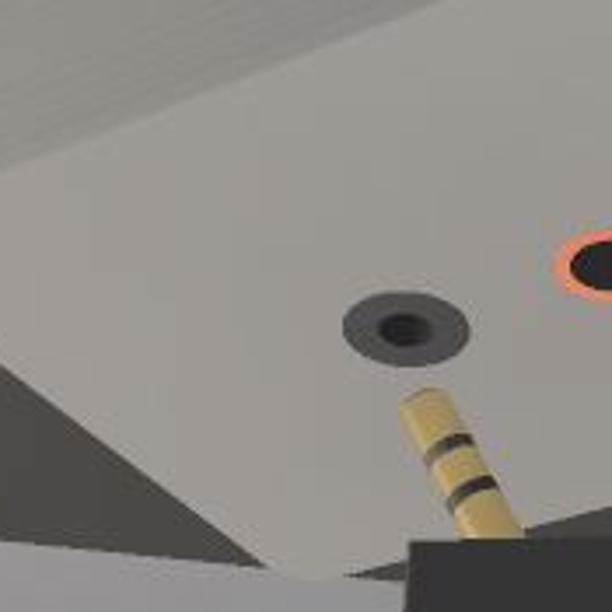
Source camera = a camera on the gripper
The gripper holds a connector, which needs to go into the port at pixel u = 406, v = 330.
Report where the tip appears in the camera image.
[420, 400]
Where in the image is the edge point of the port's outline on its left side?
[377, 328]
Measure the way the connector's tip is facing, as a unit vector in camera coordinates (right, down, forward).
[-0.45, -0.76, 0.47]
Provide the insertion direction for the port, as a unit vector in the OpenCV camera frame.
[0.00, -0.82, 0.57]
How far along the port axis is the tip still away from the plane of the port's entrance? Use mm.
12 mm
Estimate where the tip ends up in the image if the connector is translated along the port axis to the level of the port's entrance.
[428, 256]
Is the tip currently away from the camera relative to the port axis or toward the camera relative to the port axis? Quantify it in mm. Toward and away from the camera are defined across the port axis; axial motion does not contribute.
Toward, 9 mm
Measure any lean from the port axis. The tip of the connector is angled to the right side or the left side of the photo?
It is angled to the left side.
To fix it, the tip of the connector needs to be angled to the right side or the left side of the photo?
It needs to be angled to the right side.
